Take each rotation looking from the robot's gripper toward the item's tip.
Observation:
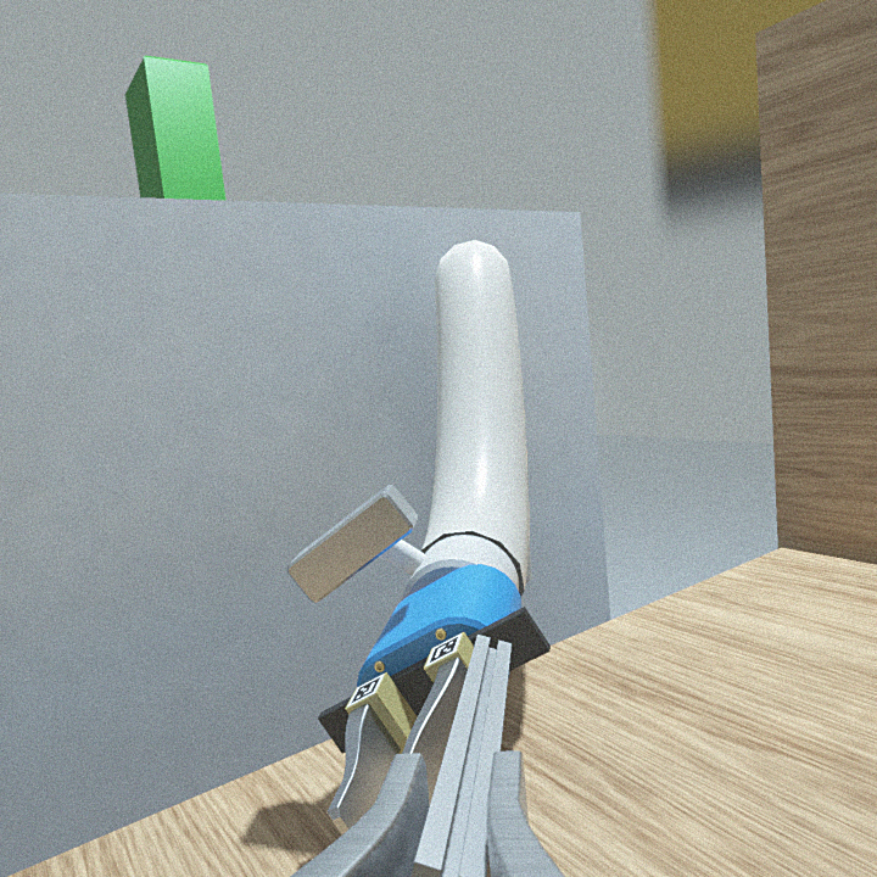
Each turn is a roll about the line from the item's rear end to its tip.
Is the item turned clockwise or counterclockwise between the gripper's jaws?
Clockwise
